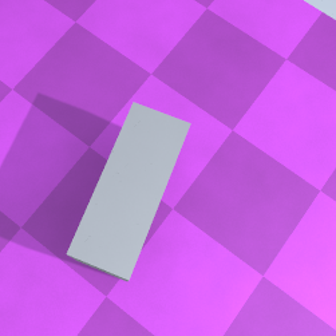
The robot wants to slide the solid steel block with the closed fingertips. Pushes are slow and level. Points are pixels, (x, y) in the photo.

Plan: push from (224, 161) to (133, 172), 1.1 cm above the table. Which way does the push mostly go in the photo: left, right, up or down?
left

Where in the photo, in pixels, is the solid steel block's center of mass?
(130, 196)

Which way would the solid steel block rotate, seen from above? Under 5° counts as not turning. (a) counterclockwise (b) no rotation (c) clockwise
a
